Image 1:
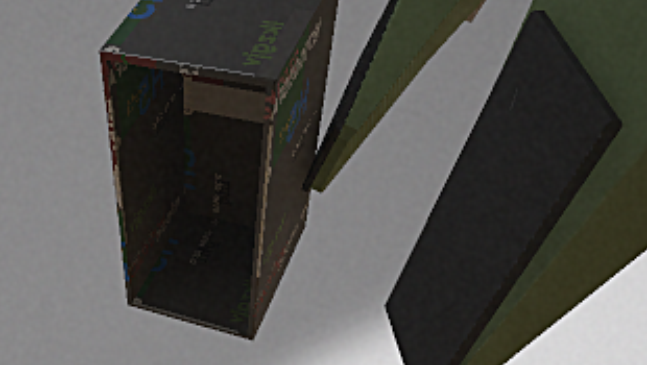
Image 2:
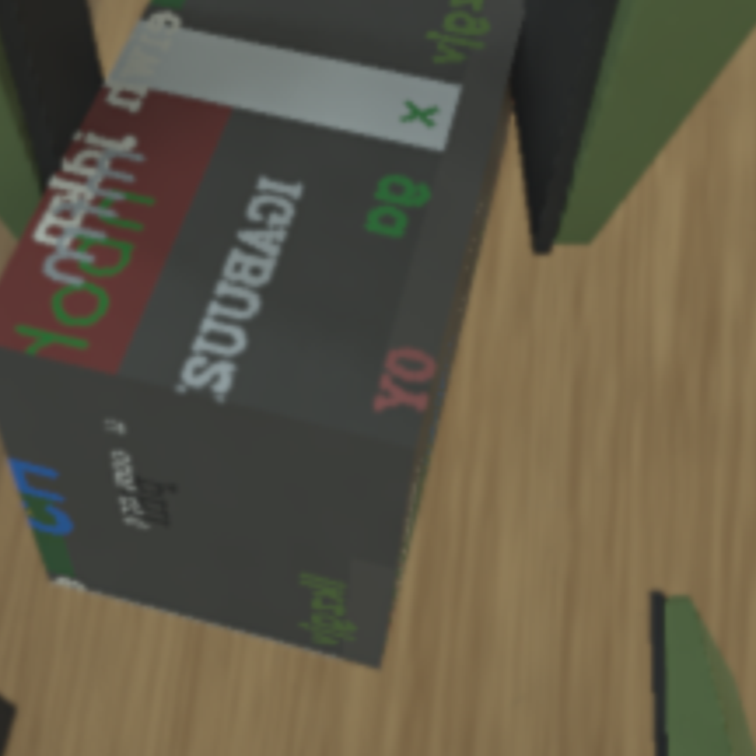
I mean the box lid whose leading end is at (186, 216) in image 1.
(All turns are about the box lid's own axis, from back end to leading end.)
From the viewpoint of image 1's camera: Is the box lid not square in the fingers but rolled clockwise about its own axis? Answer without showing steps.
no

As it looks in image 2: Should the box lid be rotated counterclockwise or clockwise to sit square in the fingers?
counterclockwise

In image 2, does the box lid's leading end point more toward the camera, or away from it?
away

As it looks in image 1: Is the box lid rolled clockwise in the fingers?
no
